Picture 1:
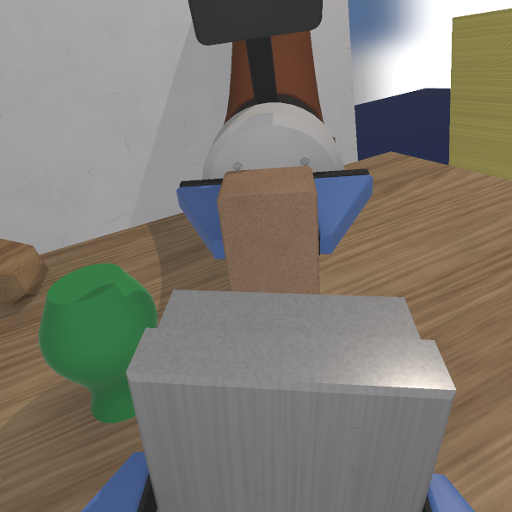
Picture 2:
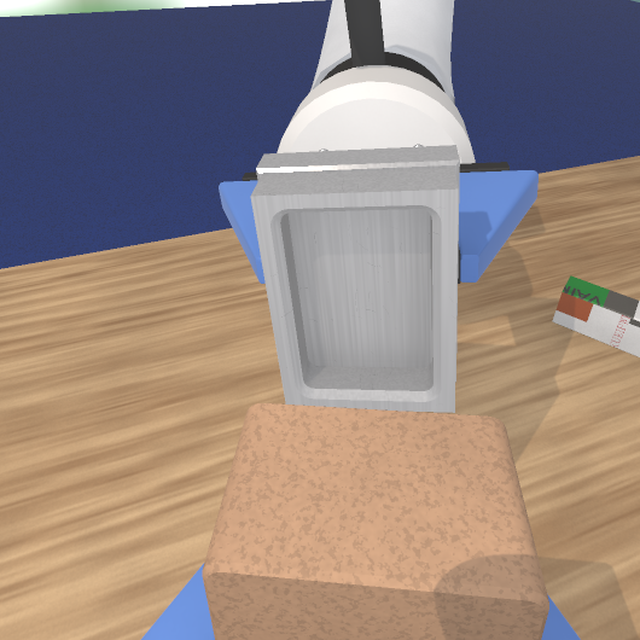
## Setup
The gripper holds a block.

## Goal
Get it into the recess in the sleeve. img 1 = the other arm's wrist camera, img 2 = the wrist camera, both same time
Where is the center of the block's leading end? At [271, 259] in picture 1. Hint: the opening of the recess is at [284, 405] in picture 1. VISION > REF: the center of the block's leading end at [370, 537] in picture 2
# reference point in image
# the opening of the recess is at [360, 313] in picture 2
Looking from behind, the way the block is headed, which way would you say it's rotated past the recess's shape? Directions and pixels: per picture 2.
Clockwise.
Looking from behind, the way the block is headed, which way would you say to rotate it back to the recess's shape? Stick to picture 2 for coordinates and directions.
Counterclockwise.
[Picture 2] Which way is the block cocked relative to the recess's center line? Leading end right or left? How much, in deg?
Left, 1 degree
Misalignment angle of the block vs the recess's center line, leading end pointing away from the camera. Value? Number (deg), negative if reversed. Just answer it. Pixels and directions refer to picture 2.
1
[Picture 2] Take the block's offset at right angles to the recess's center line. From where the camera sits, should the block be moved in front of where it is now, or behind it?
behind
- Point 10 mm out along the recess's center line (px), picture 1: [284, 371]
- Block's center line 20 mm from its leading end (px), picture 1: [272, 232]
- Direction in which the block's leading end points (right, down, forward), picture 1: [-0.06, 0.45, -0.89]
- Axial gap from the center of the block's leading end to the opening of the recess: 0.0599 m
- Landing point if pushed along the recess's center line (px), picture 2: [381, 305]
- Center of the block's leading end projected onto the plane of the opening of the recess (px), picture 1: [262, 397]
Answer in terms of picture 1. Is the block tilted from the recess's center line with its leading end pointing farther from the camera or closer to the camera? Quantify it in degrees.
Farther, 1 degree
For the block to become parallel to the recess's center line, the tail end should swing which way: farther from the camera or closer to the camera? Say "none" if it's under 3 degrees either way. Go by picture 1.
none
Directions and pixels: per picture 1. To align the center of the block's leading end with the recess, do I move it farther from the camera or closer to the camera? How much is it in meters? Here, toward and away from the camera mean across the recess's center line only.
Farther, 0.0022 m
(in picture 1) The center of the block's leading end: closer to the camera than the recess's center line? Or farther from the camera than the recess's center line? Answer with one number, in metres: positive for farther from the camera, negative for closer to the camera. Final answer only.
-0.0022
